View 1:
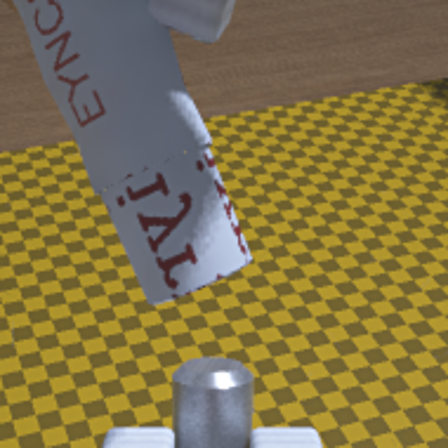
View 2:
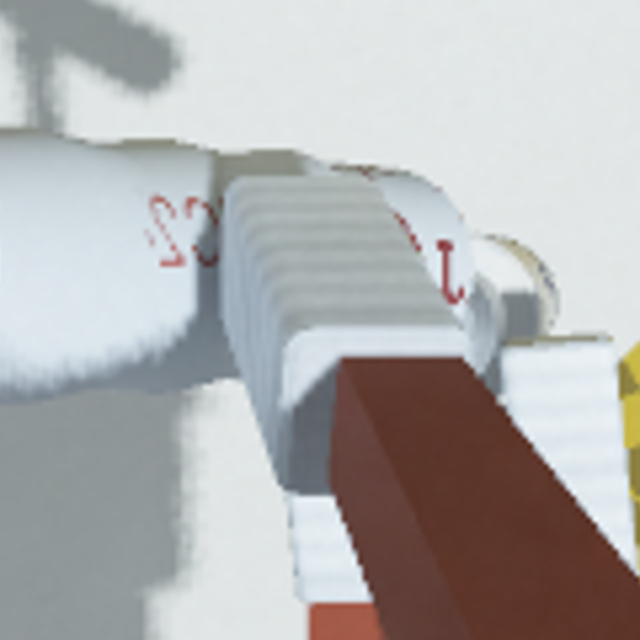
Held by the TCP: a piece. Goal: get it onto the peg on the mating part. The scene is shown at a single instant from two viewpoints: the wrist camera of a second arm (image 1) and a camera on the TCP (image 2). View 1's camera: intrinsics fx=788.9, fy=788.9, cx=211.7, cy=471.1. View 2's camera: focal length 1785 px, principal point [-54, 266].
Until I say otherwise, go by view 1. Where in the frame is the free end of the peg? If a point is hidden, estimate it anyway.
[212, 364]

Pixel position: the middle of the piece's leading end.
[200, 282]

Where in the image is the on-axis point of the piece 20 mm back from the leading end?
[137, 129]

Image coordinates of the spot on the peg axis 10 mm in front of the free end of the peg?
[213, 286]

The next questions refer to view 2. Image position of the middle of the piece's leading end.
[383, 266]

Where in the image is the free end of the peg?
[425, 329]

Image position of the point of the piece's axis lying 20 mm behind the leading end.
[232, 266]

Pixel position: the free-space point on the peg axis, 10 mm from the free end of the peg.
[413, 335]

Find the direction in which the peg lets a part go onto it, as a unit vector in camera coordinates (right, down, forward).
[0.34, -0.01, 0.94]

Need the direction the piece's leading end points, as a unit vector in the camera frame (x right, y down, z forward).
[0.68, 0.00, 0.73]

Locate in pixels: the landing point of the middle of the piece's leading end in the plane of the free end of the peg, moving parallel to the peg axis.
[396, 265]

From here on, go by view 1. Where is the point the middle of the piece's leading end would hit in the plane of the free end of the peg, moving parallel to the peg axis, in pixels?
[200, 354]

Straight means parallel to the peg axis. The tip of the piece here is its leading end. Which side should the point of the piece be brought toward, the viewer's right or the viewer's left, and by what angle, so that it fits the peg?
The viewer's left, 23°

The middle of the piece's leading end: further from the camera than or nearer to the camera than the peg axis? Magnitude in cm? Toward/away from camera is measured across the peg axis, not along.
0.53 cm further

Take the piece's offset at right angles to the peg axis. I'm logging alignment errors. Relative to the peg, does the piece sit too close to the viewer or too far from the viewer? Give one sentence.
It sits too far from the viewer.

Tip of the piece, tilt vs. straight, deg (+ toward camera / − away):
3°

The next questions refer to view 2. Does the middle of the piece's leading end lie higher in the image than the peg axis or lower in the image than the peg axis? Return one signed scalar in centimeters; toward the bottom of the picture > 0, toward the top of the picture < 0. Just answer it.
-0.51

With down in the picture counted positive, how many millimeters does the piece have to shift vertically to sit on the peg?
5.1 mm
